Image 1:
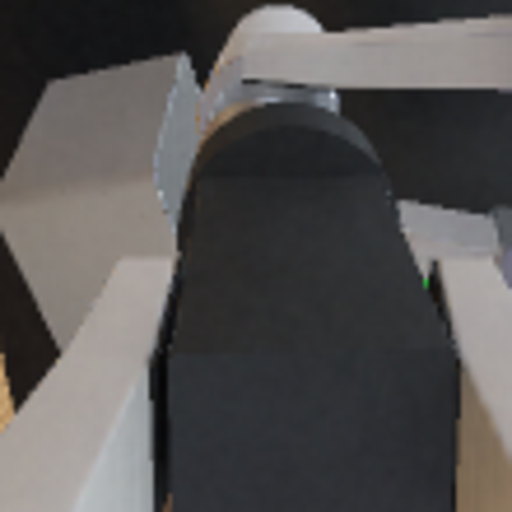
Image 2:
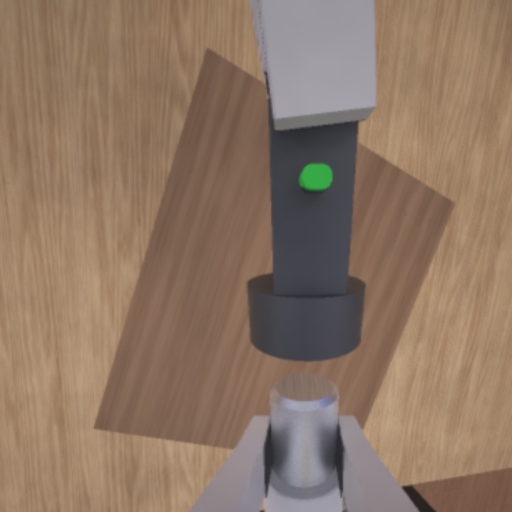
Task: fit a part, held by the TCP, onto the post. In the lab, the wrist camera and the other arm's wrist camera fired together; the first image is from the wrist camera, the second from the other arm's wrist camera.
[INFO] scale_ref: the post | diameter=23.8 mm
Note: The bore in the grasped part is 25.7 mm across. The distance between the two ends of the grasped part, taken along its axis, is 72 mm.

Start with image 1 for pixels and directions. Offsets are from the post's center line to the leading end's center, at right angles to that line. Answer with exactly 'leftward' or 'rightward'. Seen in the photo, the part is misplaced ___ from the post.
rightward
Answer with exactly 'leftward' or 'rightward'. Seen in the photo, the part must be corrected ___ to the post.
leftward
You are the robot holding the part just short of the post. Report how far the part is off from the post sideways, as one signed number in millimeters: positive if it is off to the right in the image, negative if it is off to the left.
+5 mm
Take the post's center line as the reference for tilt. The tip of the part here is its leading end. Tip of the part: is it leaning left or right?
Left.
